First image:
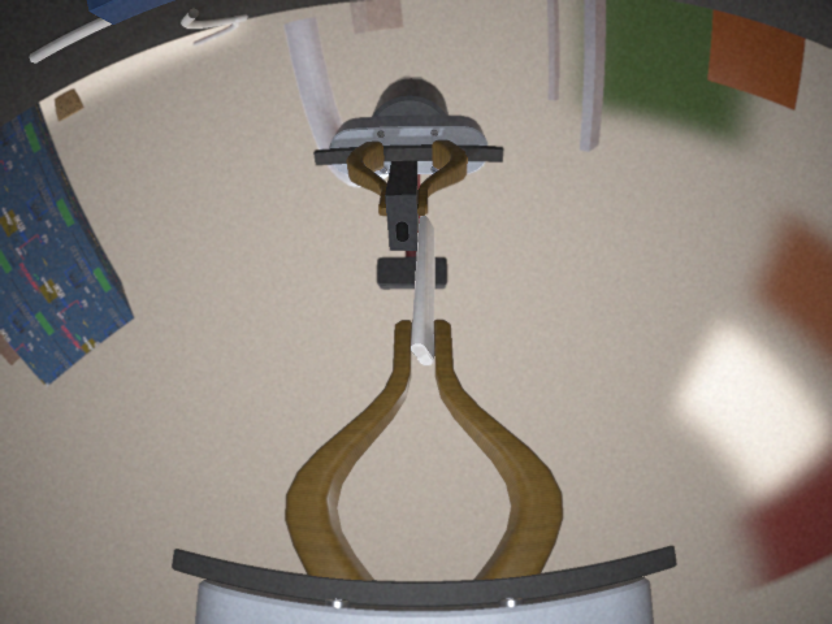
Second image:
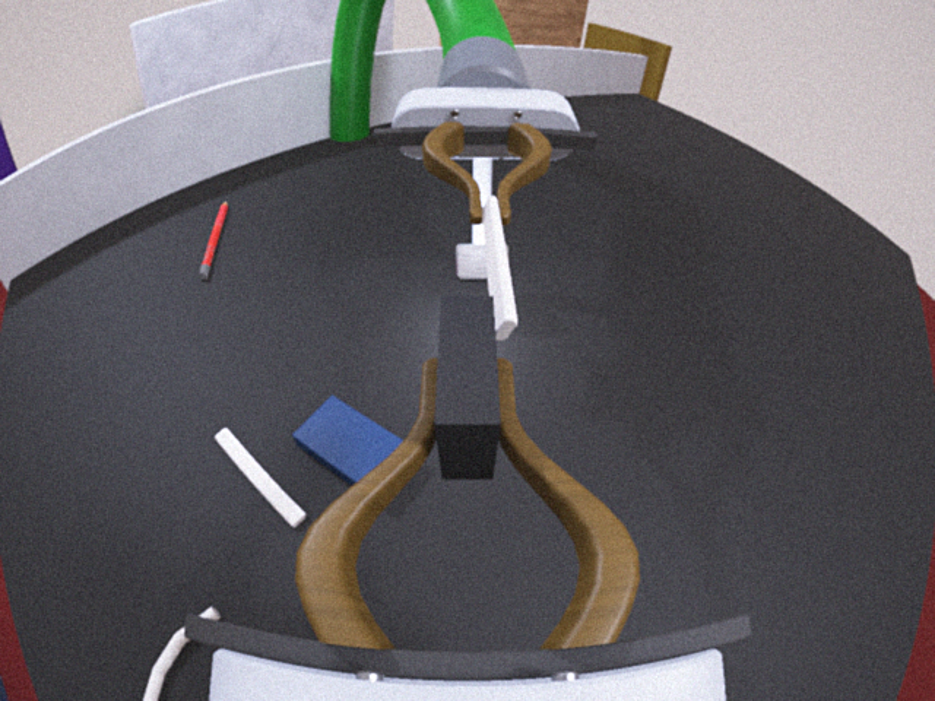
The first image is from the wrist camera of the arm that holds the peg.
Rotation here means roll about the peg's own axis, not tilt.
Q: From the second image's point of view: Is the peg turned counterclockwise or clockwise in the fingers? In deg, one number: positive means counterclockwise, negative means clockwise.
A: -26.5
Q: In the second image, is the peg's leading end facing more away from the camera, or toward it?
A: Toward
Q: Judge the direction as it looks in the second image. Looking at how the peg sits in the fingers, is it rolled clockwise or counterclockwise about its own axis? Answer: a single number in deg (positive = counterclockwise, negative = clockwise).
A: -26.5
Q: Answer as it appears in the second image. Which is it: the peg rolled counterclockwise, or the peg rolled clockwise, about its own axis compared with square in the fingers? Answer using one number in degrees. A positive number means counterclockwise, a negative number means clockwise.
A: -26.5
